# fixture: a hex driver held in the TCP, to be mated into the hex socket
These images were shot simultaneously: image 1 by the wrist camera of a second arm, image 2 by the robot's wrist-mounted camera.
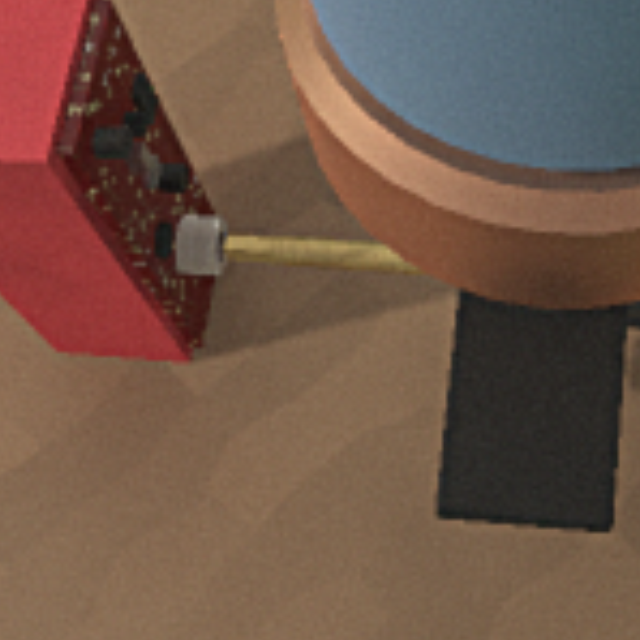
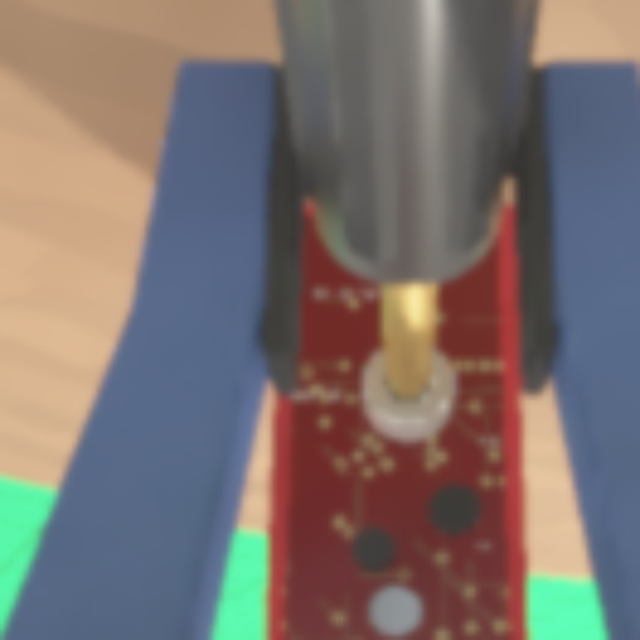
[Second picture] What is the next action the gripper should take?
It's lined up and straight, so slide it straight in.
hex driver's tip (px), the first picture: x=226, y=246
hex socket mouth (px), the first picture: x=221, y=246
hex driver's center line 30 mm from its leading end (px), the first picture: x=376, y=257
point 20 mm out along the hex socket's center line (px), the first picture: x=320, y=253
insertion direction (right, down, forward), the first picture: [-0.99, -0.09, 0.05]
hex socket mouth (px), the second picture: x=408, y=381
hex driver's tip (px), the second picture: x=408, y=379
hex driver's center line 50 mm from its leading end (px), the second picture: x=408, y=218
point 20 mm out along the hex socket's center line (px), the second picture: x=409, y=328
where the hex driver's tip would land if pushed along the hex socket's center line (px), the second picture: x=408, y=381
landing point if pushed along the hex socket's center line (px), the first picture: x=221, y=246
